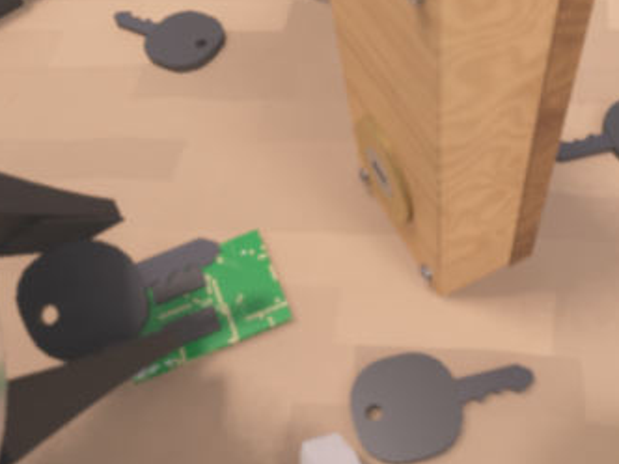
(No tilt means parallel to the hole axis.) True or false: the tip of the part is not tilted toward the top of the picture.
True
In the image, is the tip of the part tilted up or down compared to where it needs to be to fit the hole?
down
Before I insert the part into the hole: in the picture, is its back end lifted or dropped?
Lifted
